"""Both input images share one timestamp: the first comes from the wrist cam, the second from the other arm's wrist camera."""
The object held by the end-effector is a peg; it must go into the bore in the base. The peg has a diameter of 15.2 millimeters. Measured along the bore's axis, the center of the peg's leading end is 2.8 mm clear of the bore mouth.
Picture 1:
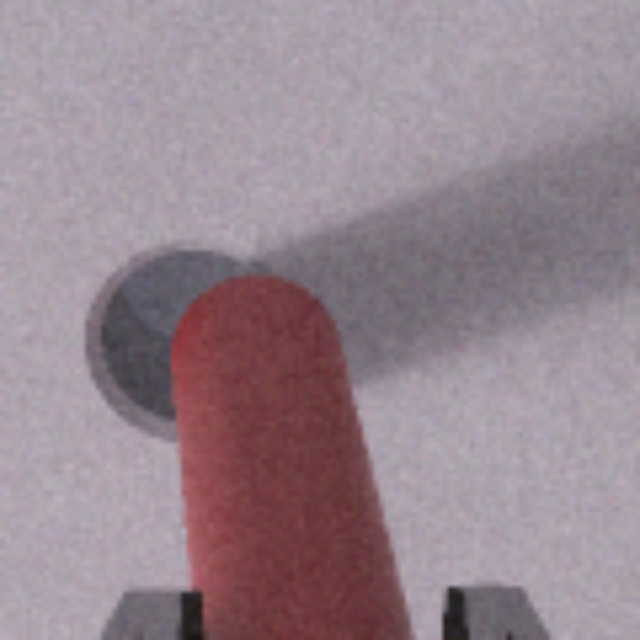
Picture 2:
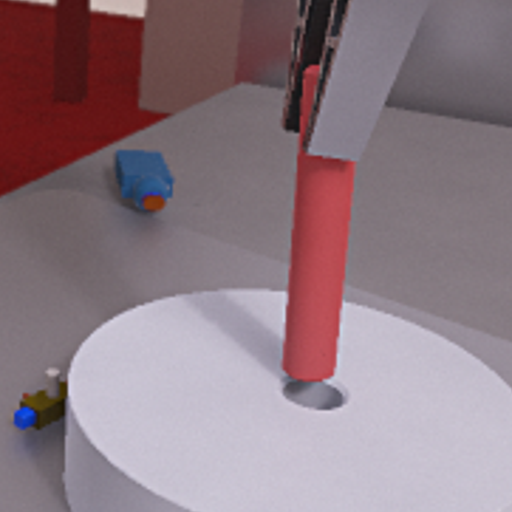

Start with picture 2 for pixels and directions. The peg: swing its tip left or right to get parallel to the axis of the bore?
left

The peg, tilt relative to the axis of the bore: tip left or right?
right
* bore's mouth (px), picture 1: [195, 345]
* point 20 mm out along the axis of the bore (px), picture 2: [323, 327]

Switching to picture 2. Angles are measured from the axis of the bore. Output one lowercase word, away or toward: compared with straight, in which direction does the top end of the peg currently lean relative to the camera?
away

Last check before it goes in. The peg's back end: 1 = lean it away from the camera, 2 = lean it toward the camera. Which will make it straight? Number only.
2
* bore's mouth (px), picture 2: [313, 390]
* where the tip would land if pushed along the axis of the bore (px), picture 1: [255, 339]
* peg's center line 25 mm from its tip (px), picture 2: [315, 290]
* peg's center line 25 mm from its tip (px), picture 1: [273, 461]
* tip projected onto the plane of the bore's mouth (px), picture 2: [306, 380]
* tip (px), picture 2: [308, 371]
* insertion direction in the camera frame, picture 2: [-0.06, 0.92, 0.39]

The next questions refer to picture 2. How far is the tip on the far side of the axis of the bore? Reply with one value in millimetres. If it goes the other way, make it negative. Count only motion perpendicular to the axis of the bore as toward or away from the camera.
5.0

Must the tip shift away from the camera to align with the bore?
no
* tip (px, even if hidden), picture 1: [255, 351]

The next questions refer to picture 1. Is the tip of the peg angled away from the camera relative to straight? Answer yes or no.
yes

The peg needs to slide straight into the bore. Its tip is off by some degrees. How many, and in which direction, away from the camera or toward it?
2.5 degrees, away from the camera.
